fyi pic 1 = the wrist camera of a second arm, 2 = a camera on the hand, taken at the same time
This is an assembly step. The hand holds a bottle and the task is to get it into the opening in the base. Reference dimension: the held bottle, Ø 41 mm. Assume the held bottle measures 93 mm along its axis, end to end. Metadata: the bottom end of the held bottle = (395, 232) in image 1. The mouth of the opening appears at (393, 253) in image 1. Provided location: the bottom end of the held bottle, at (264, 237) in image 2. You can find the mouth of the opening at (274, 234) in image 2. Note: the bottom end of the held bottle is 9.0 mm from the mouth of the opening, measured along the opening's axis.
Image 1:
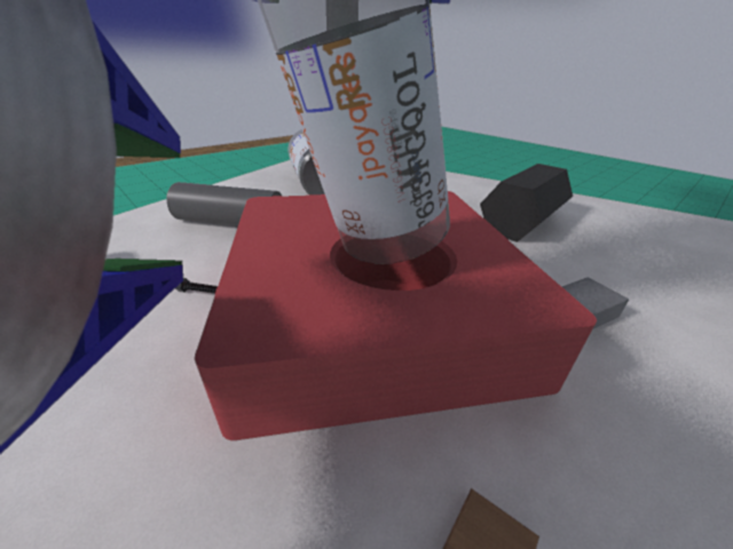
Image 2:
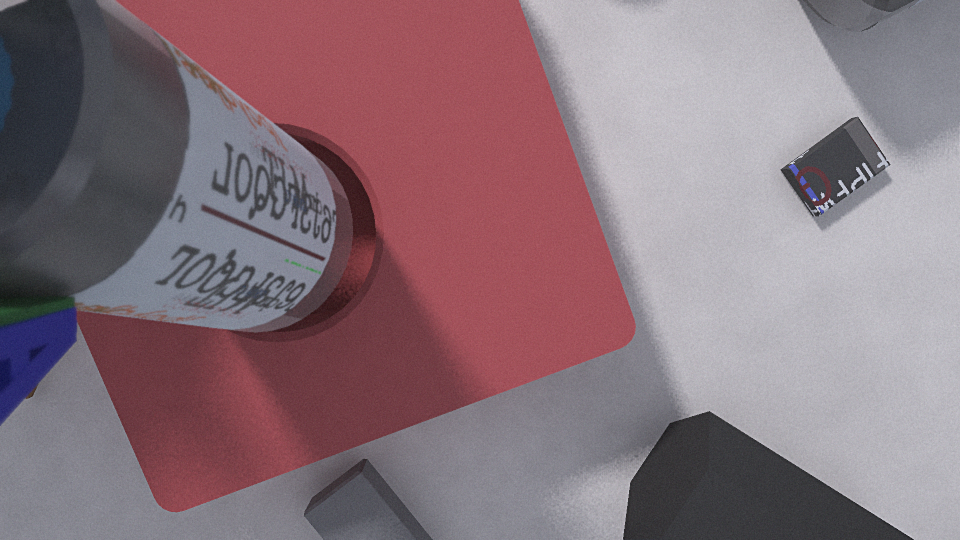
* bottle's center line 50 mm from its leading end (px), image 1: (364, 90)
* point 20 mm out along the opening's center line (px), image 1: (396, 205)
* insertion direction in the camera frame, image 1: [-0.03, 0.84, 0.55]
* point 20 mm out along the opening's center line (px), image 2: (246, 238)
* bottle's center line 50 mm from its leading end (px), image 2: (115, 175)
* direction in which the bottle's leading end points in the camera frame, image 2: [0.16, 0.14, 0.98]
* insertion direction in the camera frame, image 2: [0.00, -0.10, 1.00]
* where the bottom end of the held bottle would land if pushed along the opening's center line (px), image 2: (275, 235)
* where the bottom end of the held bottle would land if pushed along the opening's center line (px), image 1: (393, 253)
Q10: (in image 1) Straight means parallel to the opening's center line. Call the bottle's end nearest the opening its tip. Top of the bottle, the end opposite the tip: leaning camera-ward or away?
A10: Camera-ward
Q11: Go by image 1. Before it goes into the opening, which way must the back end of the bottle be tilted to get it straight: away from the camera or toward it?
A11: The back end must be tilted 9° away from the camera.
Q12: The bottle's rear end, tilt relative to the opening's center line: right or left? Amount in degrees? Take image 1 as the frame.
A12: left, 14 degrees
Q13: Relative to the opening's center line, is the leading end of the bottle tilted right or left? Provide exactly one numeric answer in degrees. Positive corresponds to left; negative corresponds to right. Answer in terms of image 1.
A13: -14
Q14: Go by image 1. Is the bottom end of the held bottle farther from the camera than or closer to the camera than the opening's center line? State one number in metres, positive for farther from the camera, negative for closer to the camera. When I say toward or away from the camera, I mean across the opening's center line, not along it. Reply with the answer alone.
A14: 0.0004
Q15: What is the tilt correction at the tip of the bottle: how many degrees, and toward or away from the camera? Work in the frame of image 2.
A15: 7° away from the camera
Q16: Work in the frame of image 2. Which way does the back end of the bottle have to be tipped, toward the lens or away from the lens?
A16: Toward the lens
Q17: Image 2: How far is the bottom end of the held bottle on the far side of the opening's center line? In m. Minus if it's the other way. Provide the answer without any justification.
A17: -0.0004
